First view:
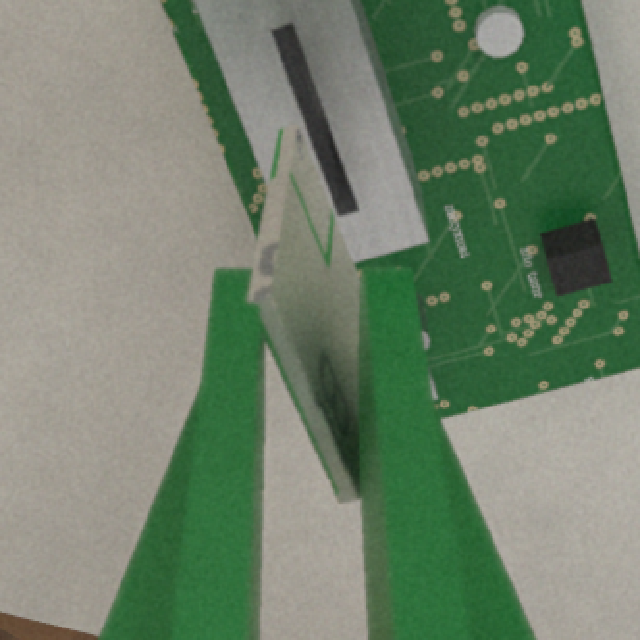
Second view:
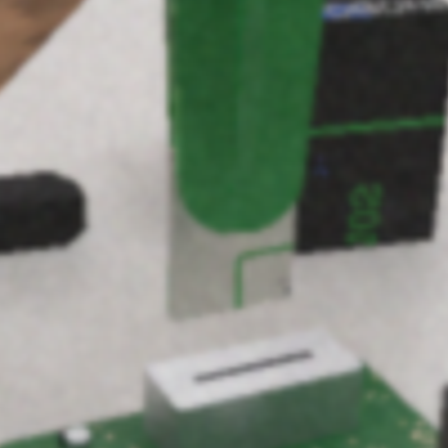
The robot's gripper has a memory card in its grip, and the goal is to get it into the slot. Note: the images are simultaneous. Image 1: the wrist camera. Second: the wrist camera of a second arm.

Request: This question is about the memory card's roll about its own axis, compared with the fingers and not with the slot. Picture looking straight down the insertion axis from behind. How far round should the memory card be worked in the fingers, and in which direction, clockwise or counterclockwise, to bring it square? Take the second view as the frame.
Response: 20.0° clockwise
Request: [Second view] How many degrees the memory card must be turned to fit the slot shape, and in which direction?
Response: 1.6° clockwise
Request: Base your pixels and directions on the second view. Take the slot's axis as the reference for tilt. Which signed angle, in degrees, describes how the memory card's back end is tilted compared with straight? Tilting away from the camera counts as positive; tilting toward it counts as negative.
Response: +4.2°
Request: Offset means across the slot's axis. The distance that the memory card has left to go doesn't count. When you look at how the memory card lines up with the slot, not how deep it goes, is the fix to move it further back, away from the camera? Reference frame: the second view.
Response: Yes
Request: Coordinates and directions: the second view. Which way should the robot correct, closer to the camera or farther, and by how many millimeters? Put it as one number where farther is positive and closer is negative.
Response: +1.8 mm
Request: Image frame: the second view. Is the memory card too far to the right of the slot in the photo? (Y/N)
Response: N
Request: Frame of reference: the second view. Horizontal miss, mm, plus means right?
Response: -4.8 mm
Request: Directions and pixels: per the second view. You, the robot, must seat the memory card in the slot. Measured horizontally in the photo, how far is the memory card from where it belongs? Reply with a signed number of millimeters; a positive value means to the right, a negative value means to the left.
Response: -4.8 mm
